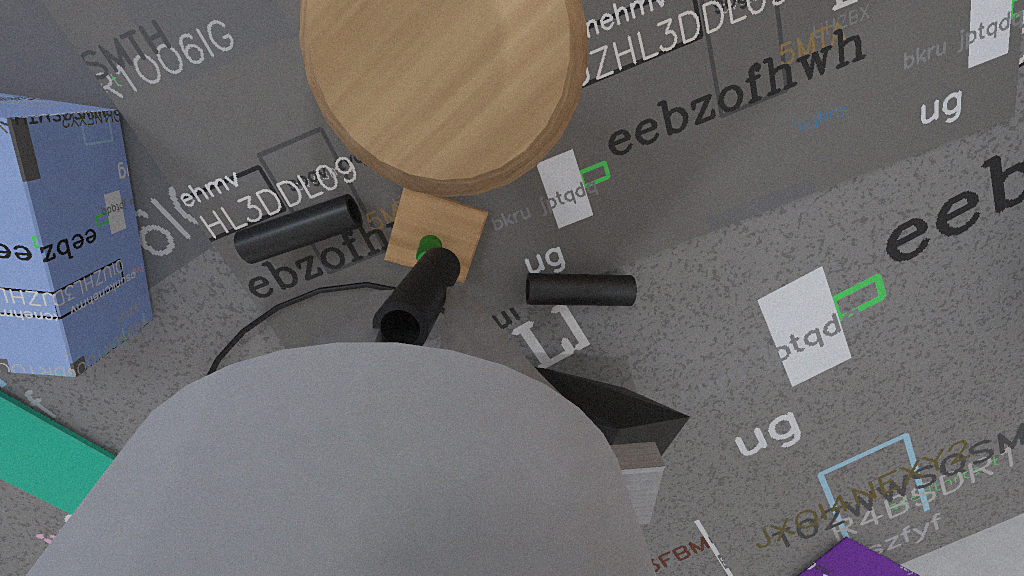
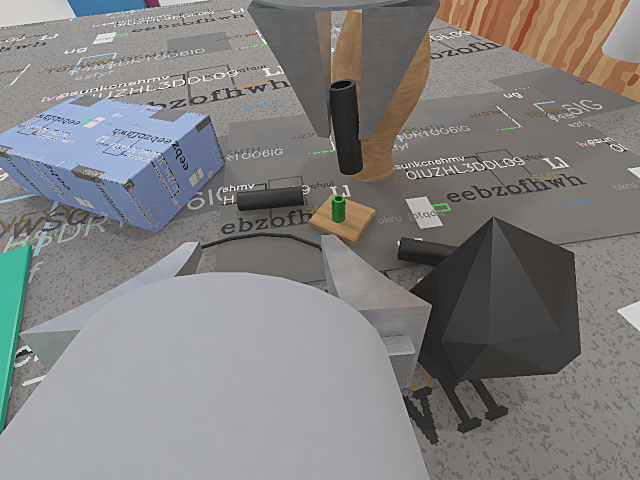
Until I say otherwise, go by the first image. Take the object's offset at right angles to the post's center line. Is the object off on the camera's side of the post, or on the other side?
the camera's side
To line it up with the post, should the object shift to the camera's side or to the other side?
the other side
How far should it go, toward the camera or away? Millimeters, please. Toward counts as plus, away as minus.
-6.6 mm
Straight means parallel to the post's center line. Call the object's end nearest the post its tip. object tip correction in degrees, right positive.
-9
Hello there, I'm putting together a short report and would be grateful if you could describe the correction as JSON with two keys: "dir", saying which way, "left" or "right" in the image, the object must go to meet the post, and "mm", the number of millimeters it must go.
{"dir": "left", "mm": 5.0}
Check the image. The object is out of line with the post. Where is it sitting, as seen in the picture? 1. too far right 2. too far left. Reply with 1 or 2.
1
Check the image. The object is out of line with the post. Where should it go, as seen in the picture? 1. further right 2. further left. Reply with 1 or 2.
2
